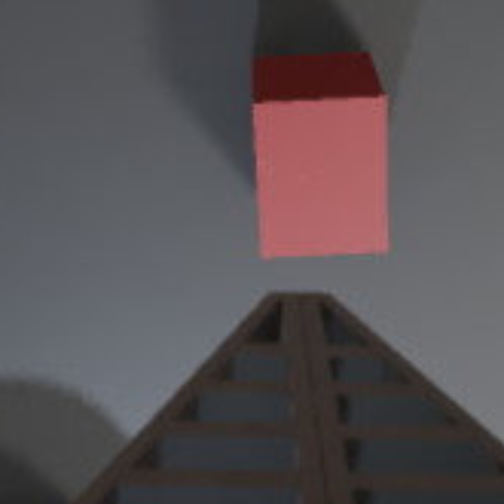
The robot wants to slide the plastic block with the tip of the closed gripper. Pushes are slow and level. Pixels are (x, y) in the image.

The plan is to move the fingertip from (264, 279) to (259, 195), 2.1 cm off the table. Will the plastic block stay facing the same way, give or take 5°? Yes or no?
No
